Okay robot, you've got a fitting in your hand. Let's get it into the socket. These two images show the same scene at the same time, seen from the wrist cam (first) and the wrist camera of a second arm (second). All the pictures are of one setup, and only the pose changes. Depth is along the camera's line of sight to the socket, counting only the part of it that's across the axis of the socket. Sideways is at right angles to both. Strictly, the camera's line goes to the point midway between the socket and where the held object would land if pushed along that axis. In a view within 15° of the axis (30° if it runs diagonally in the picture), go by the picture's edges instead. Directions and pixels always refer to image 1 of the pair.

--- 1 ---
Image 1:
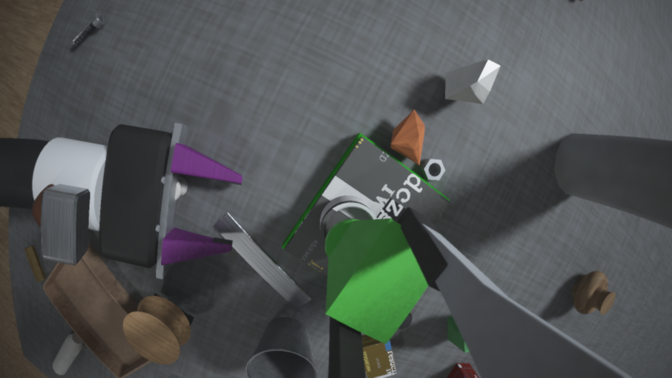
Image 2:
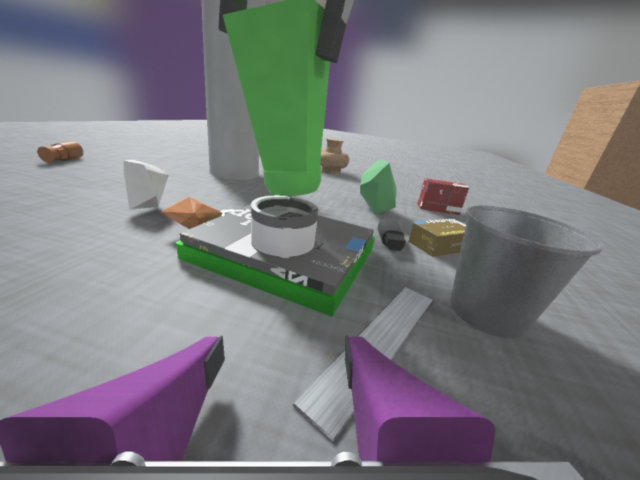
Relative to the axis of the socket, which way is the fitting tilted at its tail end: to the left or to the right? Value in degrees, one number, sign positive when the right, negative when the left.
7

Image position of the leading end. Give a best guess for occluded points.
x=349, y=242

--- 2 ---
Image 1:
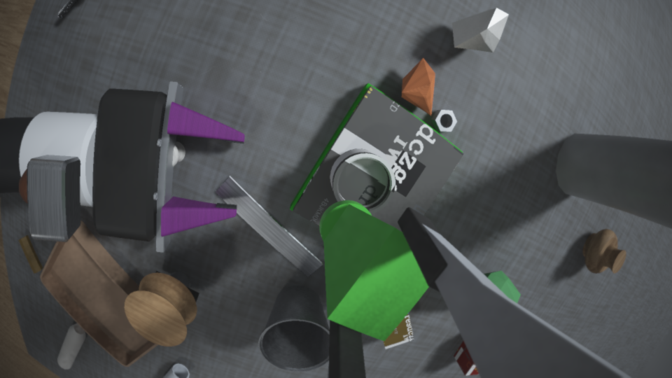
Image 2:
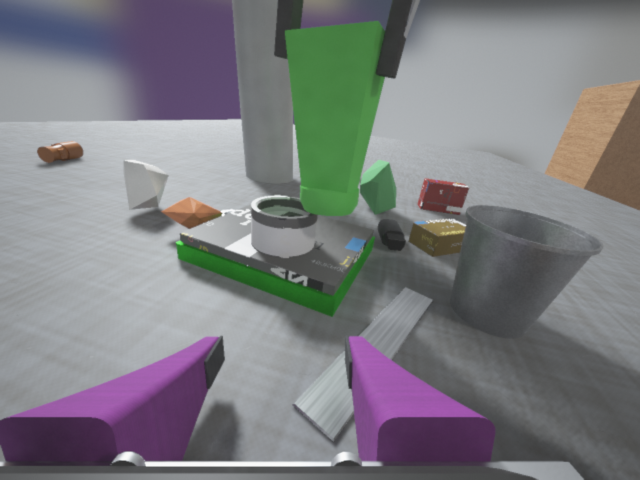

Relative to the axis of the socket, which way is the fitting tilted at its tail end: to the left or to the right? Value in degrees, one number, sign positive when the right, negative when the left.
6

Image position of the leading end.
x=344, y=223

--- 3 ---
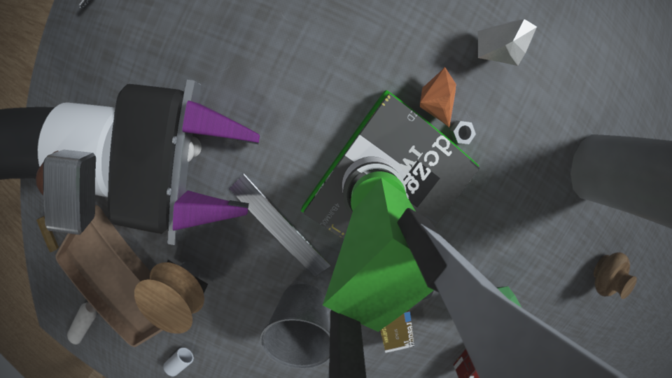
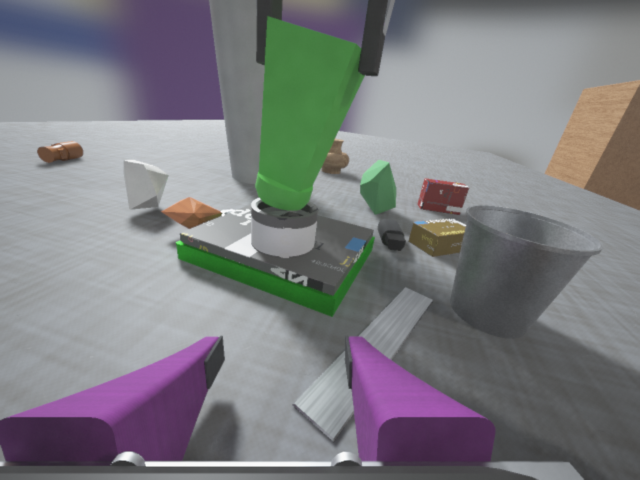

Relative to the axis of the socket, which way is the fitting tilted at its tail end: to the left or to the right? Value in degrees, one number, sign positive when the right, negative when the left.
-9

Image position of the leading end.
x=378, y=192

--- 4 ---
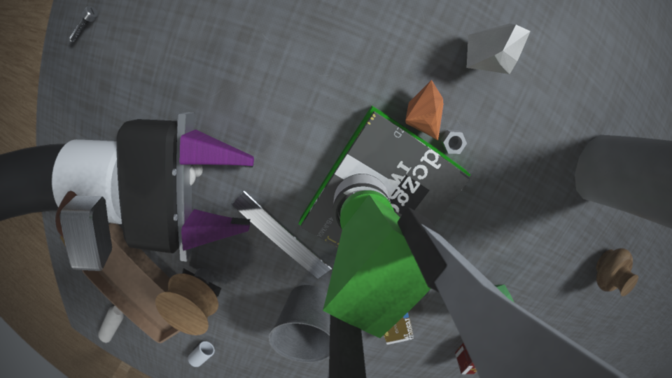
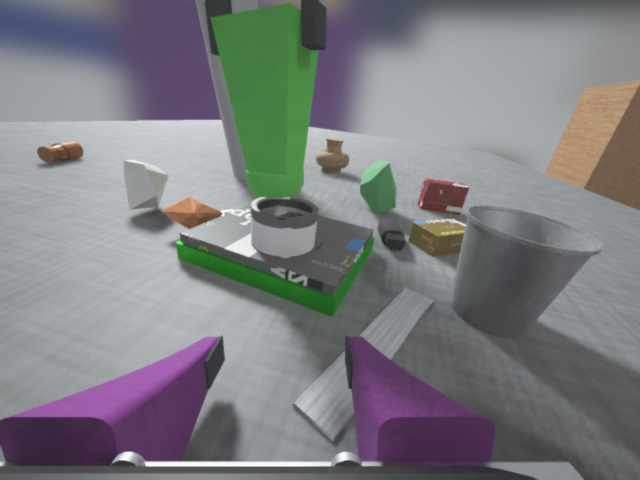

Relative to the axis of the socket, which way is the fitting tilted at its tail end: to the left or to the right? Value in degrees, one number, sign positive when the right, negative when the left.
4

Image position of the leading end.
x=365, y=212
